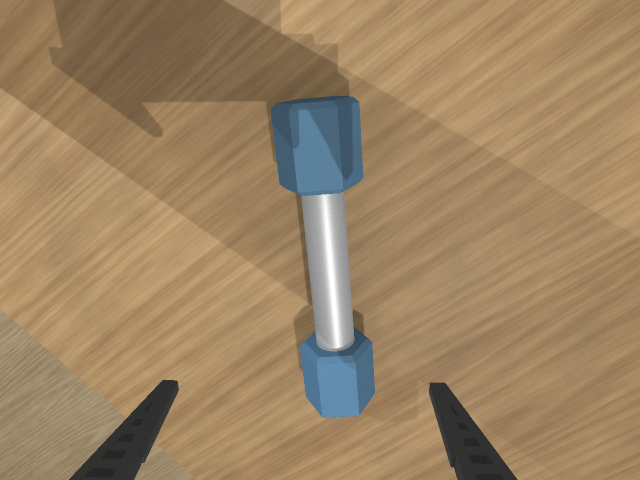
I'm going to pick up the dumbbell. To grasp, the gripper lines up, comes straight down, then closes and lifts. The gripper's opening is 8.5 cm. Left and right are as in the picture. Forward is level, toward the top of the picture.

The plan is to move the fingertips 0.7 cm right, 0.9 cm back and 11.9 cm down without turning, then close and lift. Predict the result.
It's held firmly, and lifts cleanly.

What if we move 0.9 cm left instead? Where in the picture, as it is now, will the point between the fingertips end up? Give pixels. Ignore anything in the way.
[275, 386]

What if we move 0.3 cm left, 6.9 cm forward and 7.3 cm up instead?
[237, 330]
